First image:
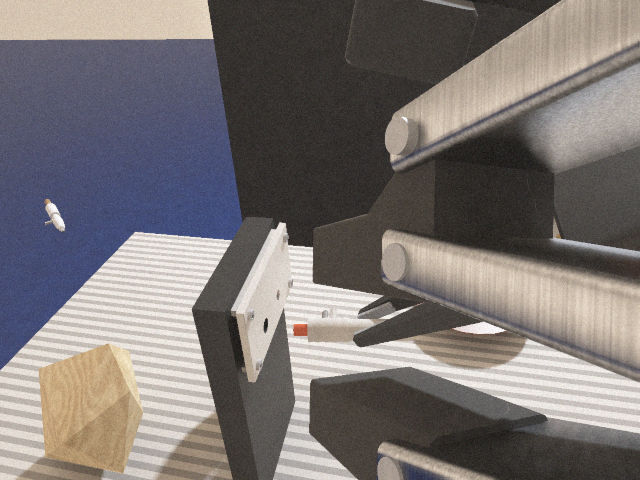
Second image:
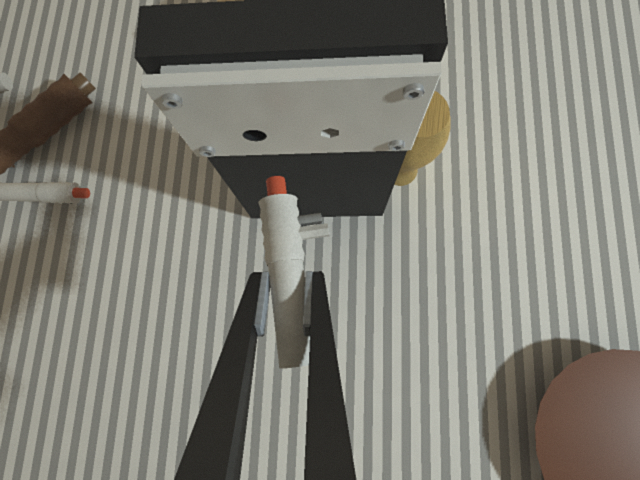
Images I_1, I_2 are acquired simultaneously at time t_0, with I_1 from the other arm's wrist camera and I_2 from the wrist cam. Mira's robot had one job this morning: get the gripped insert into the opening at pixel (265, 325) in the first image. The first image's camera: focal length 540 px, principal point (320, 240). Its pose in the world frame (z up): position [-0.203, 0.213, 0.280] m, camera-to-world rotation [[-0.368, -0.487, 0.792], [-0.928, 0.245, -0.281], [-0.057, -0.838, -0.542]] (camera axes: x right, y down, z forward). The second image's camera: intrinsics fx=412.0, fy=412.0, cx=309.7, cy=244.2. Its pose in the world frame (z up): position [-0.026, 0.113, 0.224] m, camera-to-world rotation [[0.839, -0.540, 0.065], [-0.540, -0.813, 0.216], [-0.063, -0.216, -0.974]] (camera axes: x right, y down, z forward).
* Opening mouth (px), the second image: (254, 135)
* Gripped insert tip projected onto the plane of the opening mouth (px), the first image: (270, 327)
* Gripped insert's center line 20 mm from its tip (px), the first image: (335, 330)

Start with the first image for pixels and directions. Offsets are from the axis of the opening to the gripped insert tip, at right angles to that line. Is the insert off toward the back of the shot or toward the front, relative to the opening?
Toward the back

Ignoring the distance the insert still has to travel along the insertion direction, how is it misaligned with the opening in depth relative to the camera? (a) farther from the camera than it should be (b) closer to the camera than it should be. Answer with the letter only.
a
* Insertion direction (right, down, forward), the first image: [-0.98, -0.06, 0.19]
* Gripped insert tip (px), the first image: (294, 329)
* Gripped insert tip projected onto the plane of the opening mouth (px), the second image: (276, 144)
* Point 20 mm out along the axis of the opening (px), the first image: (307, 329)

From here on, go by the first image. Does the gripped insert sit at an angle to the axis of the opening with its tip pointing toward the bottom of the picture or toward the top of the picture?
Down

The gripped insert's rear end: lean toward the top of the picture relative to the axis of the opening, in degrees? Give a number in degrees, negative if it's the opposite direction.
+5
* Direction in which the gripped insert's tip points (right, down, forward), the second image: [-0.13, -0.97, 0.22]

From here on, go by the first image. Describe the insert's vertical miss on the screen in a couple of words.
Too far down

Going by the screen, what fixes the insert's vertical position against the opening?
Bring it higher

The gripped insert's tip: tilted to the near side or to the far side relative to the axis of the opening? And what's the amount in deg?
5 degrees to the near side
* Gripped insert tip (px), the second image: (275, 179)
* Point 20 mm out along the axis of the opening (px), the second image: (252, 199)

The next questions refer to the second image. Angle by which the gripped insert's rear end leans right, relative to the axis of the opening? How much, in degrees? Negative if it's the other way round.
+7

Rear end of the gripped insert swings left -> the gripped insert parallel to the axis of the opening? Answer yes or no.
Yes
